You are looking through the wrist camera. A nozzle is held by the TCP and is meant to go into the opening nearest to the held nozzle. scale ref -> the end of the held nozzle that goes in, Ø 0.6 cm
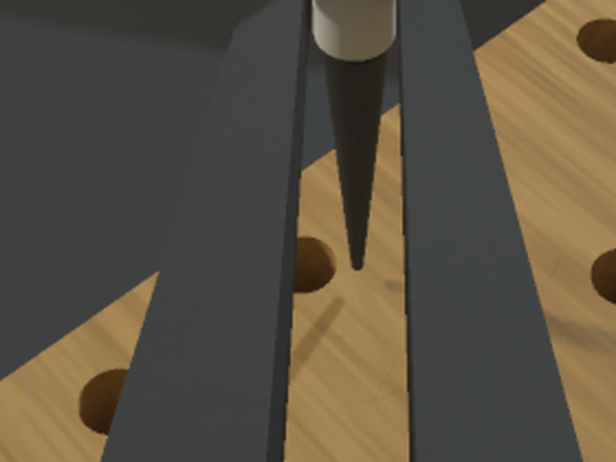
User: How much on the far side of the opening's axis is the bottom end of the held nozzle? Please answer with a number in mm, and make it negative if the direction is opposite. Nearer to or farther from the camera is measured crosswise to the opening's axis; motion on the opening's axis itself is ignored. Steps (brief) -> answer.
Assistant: Tip at (357, 265), opening at (302, 264)
Gap along the axis ≈ 1.6 mm
Pushed straight in, it lands at (357, 276)
Its miss has a component of 13.4 px nearer to the camera
Scale that way ≈ 8.67 px/mm
Offset = 13.4 / 8.67 = 1.5 mm
So: -1.5

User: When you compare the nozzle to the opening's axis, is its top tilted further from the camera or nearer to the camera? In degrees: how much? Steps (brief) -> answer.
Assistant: If it were straight, the nozzle would be seen about 37° from end-on
It's seen about 37° from end-on
Its top leans 37 - 37 = 0°
So: 0 degrees

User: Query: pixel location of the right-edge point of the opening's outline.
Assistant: (336, 263)

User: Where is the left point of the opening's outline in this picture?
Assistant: (267, 265)

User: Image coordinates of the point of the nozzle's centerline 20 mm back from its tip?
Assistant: (355, 122)

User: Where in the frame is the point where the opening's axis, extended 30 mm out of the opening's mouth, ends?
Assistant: (293, 45)

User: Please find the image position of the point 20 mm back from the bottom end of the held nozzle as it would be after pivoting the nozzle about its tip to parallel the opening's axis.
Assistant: (355, 122)
